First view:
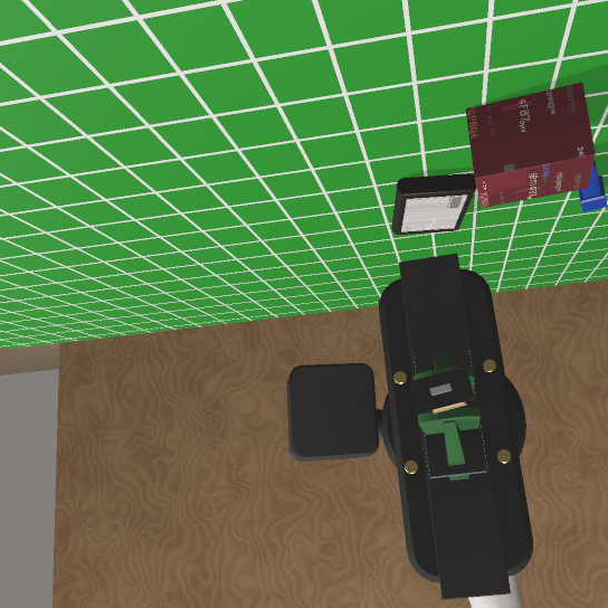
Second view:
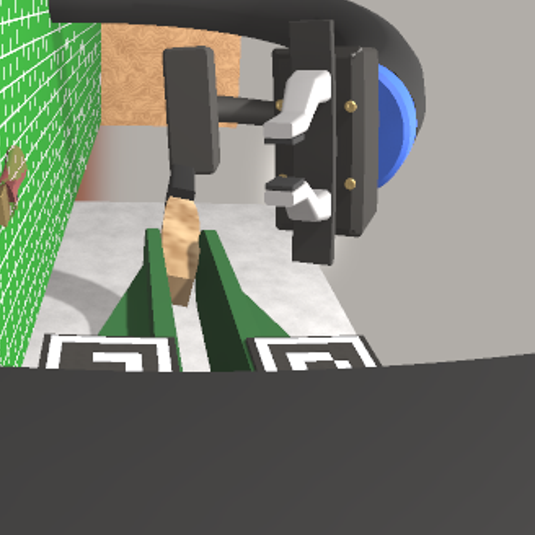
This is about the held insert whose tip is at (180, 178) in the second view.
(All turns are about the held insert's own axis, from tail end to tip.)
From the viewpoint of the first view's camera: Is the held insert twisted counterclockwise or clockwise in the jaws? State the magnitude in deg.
7° counterclockwise
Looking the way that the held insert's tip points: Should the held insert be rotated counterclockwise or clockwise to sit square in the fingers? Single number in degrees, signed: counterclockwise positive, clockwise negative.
7
